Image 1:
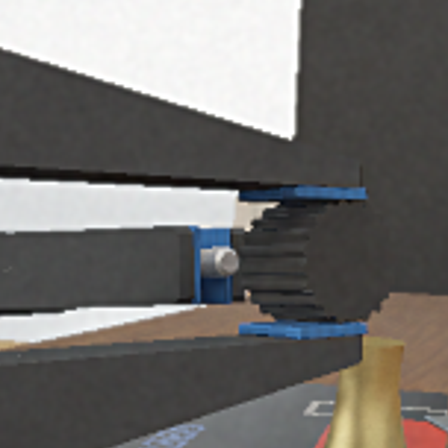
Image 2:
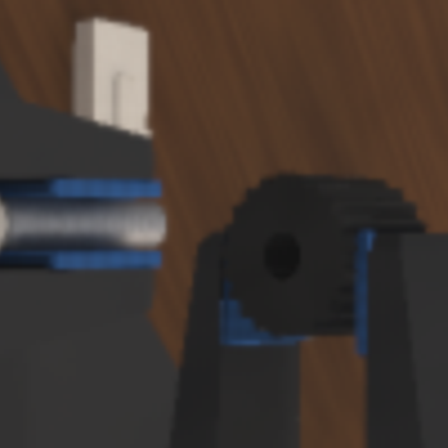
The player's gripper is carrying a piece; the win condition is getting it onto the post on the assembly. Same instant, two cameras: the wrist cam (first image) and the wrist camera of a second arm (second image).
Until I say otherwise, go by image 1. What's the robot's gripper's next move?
Shift the piece 3.8 mm further from the camera. Then slide it straight on.
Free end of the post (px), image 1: (229,261)
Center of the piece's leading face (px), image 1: (286,262)
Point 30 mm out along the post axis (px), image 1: (336,257)
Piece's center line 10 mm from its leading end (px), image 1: (324,261)
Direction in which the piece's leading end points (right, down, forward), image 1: [-0.67, 0.01, 0.74]
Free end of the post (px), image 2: (153,223)
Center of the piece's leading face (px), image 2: (281,255)
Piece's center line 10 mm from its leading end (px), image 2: (334,255)
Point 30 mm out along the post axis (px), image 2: (331,223)
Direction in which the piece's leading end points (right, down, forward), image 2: [-0.74, -0.02, -0.67]
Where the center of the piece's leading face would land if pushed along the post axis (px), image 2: (150,258)
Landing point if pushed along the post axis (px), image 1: (212,264)
